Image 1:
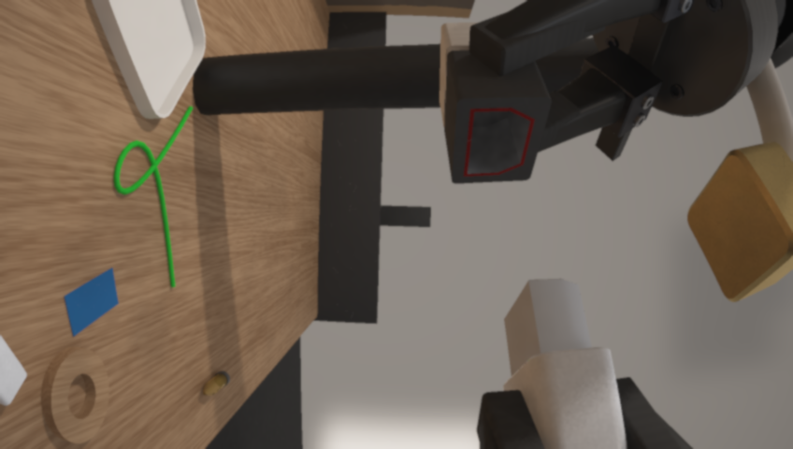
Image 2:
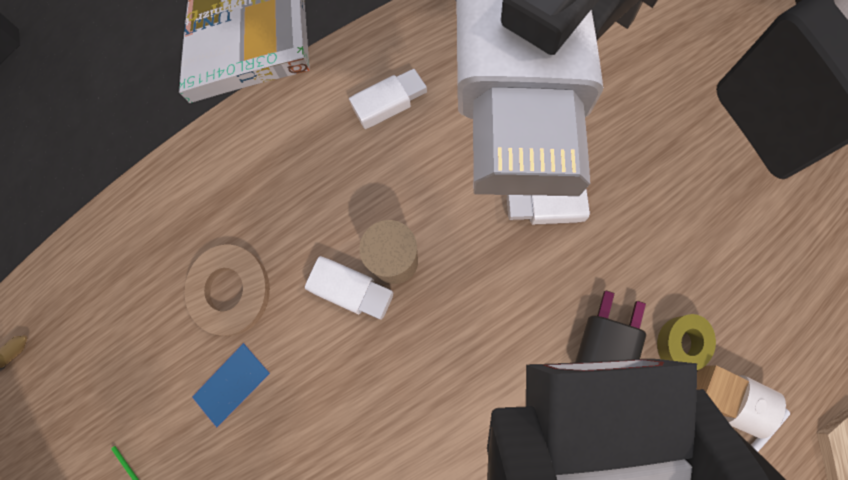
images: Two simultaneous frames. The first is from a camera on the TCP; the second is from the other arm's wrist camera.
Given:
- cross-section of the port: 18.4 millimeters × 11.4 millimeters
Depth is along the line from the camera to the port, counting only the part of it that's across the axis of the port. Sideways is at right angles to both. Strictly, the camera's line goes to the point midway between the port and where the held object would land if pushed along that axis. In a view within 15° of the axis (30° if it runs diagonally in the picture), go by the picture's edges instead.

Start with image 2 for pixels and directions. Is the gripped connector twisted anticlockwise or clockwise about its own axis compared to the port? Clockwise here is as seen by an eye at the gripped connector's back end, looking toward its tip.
clockwise

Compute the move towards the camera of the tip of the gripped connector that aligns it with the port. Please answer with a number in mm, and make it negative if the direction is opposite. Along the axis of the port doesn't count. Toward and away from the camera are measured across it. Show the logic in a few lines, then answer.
Image 2: tip at [532, 185], port at [608, 365]
Image 1: tip at [541, 299], port at [498, 144]
Let g be the gap along the axis, d the offset away from image 2's camera, and s the offset to the right in image 2
s ≈ -11.5 mm
In image 2 it looks 27.1 mm out along the axis: 1.0 g + 0.09 d + 0.01 s = 27.1
In image 1 it looks 2.0 mm across the axis (right is positive): -0.82 d + 0.57 s = 2.0
Solving: g = 28.2 mm, d = -10.4 mm
Answer: -10.4

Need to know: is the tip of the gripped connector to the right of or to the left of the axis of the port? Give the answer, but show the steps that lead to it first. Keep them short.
Tip at [532, 185], port at [608, 365]
Gap along the axis ≈ 28.2 mm
Pushed straight in, it lands at [535, 372]
Its miss has a component of 72.5 px to the left
Scale that way ≈ 6.3 px/mm
Offset = 72.5 / 6.3 = 11.5 mm
Answer: left
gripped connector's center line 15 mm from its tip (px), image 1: [553, 371]
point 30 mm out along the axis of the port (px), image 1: [527, 278]
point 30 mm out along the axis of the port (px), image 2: [602, 188]
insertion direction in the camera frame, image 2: [-0.01, 0.99, -0.17]
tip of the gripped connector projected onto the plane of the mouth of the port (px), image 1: [516, 185]

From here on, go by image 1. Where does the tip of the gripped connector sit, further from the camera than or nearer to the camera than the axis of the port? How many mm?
15.4 mm further

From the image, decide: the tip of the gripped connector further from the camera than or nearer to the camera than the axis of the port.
further
